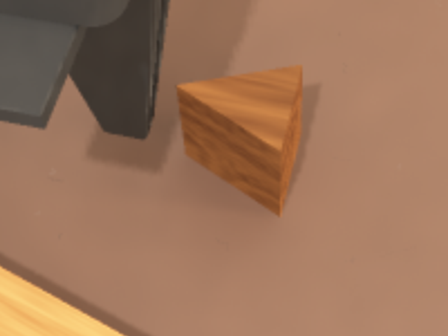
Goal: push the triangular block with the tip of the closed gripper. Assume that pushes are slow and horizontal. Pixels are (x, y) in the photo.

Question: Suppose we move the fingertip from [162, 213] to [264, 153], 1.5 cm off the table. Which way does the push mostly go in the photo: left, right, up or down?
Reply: right

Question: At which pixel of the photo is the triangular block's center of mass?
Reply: [254, 135]

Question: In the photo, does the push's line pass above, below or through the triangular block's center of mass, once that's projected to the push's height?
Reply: Below it

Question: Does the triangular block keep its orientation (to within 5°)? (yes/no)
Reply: no
